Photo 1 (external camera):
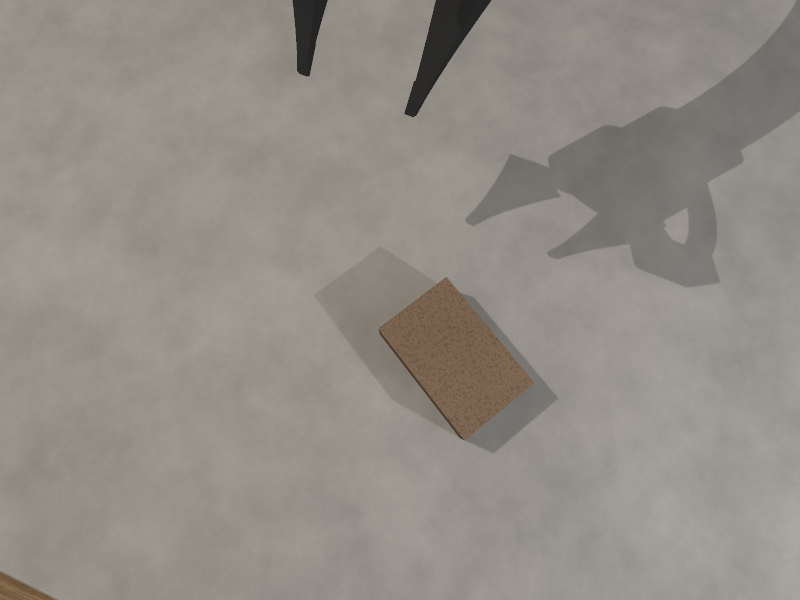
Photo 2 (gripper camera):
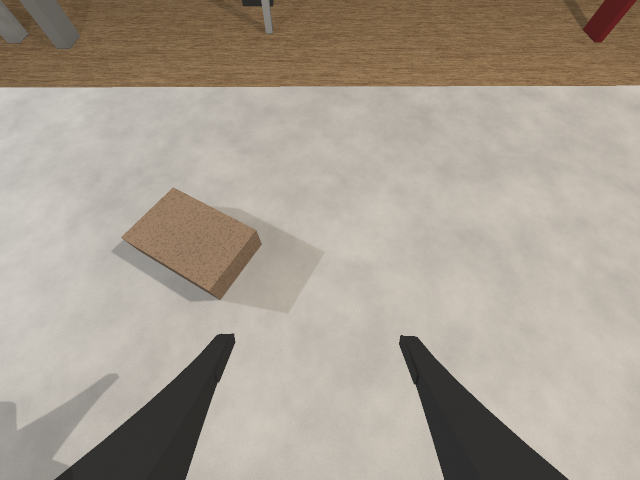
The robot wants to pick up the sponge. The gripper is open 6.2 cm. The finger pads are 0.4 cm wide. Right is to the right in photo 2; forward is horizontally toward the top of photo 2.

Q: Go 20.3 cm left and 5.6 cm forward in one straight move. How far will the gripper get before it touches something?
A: All the way
